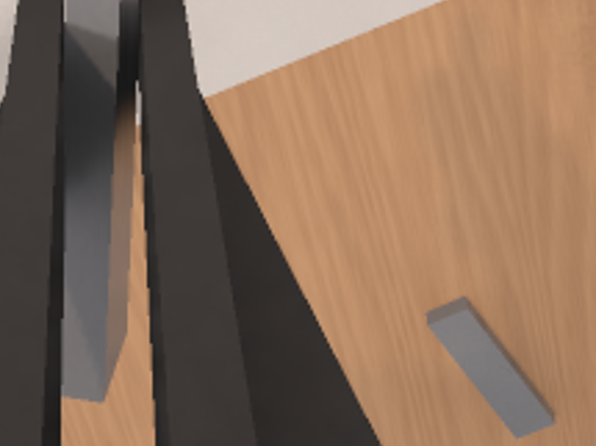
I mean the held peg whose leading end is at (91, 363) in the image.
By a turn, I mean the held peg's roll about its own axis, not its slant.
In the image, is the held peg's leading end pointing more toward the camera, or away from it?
Away
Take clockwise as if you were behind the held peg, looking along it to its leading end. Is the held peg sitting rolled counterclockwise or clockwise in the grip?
Clockwise
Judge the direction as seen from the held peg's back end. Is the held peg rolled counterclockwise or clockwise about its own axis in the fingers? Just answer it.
Clockwise
